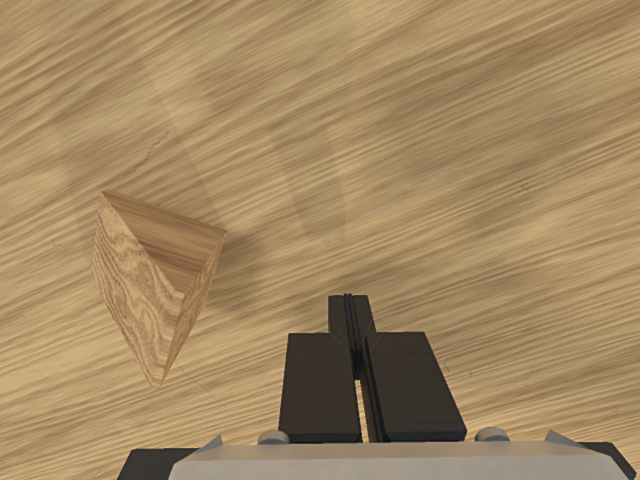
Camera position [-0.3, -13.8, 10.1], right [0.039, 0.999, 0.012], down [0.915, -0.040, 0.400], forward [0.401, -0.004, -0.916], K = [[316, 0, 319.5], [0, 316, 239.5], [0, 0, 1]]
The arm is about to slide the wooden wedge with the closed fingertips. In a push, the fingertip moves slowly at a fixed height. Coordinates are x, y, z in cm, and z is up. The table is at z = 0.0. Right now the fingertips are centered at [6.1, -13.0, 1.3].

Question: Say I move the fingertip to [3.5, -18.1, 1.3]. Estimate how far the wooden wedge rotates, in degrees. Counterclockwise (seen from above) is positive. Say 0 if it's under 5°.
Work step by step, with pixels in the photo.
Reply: The push goes from [347, 307] to [180, 245].
In the photo, it goes mostly left.
The center of mass is at [158, 276].
The push's line passes above the center of mass.
Pushing left, above the center of mass, turns it counterclockwise.
Answer: 22
